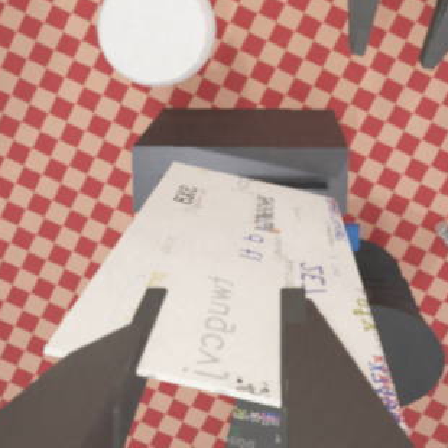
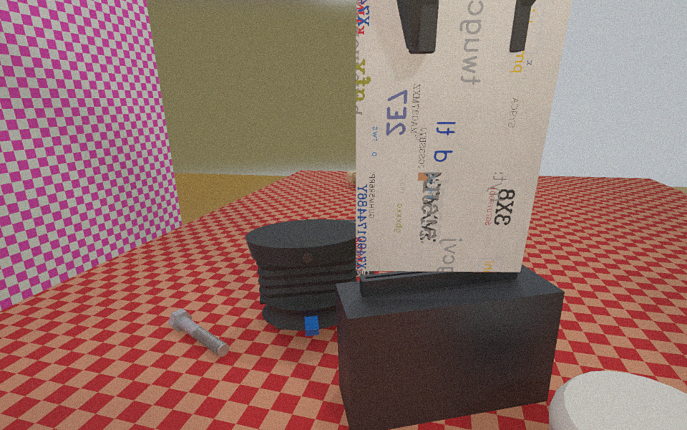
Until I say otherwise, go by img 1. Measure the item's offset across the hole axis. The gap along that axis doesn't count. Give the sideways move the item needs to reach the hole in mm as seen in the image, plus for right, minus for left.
-3 mm

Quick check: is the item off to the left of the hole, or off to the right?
It's off to the right.

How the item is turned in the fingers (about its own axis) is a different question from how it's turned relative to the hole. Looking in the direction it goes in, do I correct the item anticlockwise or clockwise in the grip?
anticlockwise

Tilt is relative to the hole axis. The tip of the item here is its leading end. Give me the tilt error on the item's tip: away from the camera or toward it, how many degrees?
Away from the camera, 5°

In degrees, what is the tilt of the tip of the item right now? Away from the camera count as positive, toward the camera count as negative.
+5°

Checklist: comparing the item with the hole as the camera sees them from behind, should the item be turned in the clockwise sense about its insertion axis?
No

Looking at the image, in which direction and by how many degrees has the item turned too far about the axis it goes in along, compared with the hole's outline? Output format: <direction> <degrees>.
clockwise 12

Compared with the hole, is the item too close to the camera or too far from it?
Too close

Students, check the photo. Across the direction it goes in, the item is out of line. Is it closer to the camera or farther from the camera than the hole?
Closer

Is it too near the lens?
Yes
